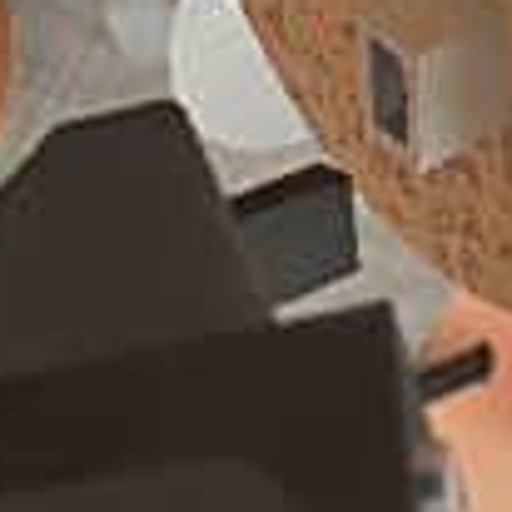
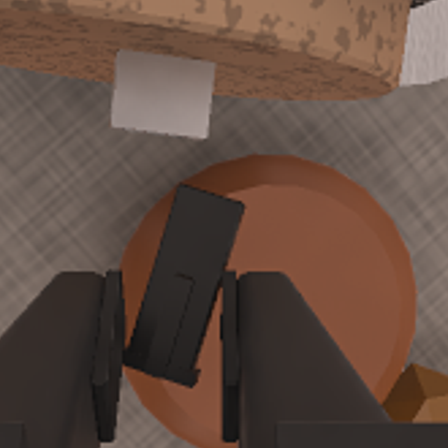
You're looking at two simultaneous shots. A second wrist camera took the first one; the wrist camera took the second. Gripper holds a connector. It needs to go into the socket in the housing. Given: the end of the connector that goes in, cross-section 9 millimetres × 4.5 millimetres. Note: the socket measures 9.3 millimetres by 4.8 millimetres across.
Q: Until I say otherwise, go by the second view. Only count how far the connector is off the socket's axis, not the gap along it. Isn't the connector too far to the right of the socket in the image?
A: Yes

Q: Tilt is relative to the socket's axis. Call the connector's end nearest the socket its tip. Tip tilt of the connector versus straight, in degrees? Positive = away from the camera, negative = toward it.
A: +3°

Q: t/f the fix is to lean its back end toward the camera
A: false

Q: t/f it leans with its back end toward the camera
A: true

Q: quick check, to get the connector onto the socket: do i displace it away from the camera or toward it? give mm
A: away from the camera, 0.9 mm

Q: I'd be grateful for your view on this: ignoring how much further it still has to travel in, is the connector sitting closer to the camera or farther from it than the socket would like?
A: closer

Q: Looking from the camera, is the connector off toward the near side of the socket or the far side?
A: Near side

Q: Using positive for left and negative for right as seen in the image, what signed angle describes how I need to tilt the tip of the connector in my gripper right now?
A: 11°
